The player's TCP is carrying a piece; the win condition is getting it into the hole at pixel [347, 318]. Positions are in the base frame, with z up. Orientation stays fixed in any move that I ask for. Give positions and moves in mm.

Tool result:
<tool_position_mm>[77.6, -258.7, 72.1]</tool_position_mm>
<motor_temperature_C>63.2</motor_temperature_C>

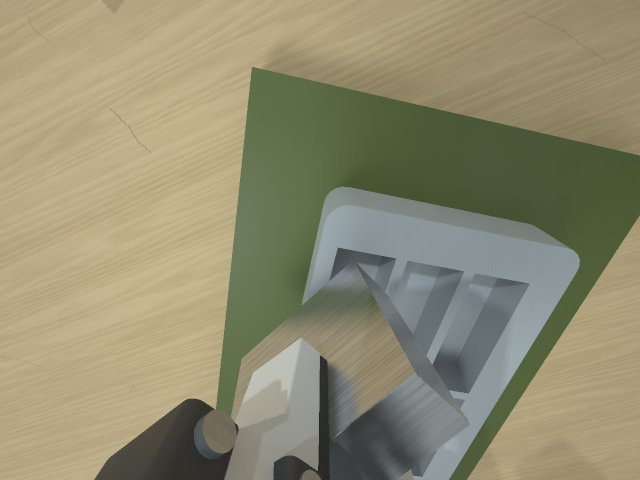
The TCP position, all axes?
[77.6, -258.7, 72.1]
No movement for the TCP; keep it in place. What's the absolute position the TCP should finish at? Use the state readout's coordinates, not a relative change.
[77.6, -258.7, 72.1]
